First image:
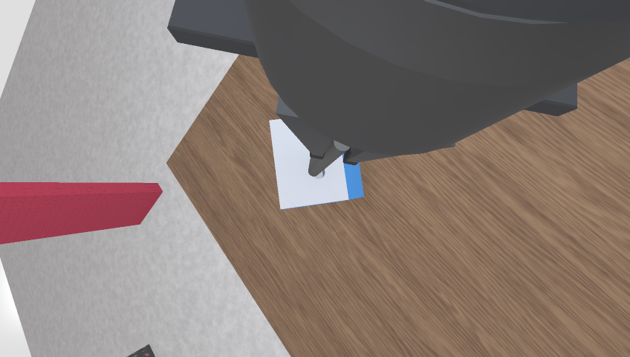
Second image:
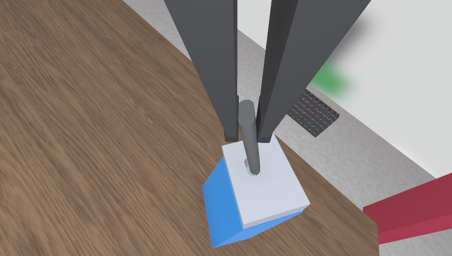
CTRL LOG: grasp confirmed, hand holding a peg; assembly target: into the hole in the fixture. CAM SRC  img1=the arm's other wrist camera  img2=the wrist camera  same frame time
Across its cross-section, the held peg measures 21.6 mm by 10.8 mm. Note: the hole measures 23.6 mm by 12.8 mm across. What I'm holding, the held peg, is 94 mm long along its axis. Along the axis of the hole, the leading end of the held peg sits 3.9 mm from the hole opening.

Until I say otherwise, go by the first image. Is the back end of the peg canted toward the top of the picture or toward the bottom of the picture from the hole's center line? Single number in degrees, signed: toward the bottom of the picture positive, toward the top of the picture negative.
-3.5
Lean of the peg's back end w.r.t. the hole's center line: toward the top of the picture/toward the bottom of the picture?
Up
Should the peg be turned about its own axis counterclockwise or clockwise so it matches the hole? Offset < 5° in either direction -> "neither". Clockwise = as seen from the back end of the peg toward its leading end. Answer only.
Counterclockwise
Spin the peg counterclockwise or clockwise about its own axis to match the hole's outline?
Counterclockwise
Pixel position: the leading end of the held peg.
[314, 165]
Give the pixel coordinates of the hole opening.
[317, 167]
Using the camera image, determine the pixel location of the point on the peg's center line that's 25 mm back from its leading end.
[319, 159]
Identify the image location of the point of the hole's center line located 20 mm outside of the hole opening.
[319, 164]
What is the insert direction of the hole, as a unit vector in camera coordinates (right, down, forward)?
[-0.08, 0.08, 0.99]
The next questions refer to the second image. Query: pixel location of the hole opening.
[251, 166]
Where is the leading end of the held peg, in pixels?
[254, 165]
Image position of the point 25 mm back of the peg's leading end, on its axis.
[253, 155]
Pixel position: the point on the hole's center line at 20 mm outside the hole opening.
[252, 157]
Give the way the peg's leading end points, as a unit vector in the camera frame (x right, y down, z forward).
[0.18, 0.53, 0.83]
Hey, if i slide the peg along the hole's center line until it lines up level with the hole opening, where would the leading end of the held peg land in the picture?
[254, 166]
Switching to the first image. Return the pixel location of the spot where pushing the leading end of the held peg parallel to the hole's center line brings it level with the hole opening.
[314, 166]
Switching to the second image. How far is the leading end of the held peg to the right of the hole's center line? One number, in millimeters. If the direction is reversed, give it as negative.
+3.5
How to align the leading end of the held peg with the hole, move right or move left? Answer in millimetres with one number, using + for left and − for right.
+3.5
